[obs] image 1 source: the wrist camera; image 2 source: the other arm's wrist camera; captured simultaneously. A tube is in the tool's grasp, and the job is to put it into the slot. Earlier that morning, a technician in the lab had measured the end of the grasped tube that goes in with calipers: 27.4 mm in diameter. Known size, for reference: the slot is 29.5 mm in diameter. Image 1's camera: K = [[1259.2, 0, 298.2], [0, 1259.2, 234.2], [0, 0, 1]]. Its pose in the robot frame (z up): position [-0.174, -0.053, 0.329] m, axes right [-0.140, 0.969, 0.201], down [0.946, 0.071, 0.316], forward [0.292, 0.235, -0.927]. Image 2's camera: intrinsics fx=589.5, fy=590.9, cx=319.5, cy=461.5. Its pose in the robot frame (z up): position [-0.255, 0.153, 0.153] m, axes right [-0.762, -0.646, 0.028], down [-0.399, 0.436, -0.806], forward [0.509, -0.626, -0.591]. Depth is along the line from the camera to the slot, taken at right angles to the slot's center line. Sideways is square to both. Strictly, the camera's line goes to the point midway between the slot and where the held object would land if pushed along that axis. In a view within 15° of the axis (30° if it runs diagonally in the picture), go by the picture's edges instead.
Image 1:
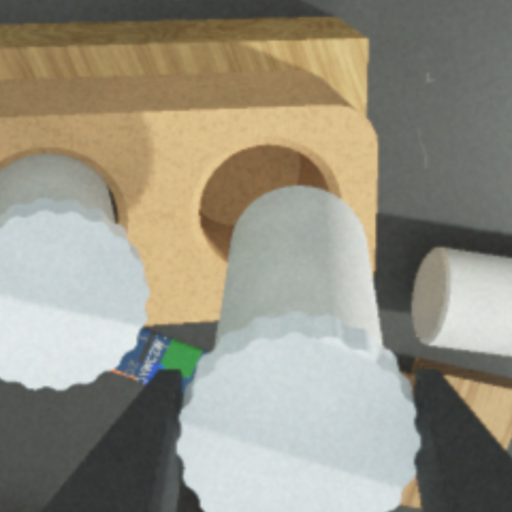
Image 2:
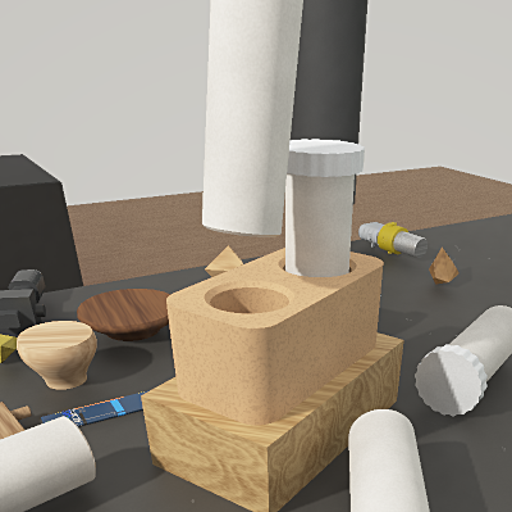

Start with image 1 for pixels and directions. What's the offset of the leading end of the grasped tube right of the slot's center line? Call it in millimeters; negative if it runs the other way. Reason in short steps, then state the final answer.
Tip at [298, 249], slot at [267, 212]
Gap along the axis ≈ 23.6 mm
Pushed straight in, it lands at [276, 214]
Its miss has a component of 7.3 px right
Scale that way ≈ 4.59 px/mm
Offset = 7.3 / 4.59 = 1.6 mm
=> 1.6
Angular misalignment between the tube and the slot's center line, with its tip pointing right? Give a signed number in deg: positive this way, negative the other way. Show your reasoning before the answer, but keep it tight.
Tip at [298, 249]
50 mm back along its center line: [298, 353]
If it were straight, that would be at [360, 349]
The difference has a component of 54.6 px left
At about 6.11 px/mm, that's 54.6 / 6.11 = 8.9 mm
Its back end leans asin(8.9 / 50) = 10° that way, so its tip points right
=> 10
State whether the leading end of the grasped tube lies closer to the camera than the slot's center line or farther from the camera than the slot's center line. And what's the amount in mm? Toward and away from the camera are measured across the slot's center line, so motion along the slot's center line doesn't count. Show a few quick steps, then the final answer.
Image 1: tip at [298, 249], slot at [267, 212]
Image 2: tip at [241, 231], slot at [249, 296]
Let g be the gap along the axis, d the offset away from image 1's camera, and s the offset to the right in image 1
s ≈ 1.6 mm
In image 1 it looks 9.6 mm out along the axis: 0.35 g + 0.94 d - 0.01 s = 9.6
In image 2 it looks 21.6 mm out along the axis: 0.94 g + 0.06 d - 0.35 s = 21.6
Solving: g = 23.5 mm, d = 1.5 mm
=> 1.5 mm farther
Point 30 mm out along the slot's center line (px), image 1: [294, 258]
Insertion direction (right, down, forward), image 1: [-0.20, -0.32, 0.93]
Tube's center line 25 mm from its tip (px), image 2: [247, 150]
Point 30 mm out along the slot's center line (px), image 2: [245, 211]
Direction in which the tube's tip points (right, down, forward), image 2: [-0.13, 0.89, 0.44]
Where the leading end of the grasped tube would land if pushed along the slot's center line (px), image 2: [245, 297]
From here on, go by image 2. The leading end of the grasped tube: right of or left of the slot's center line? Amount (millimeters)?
1.7 mm left
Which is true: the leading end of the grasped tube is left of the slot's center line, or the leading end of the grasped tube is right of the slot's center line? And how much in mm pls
1.7 mm left
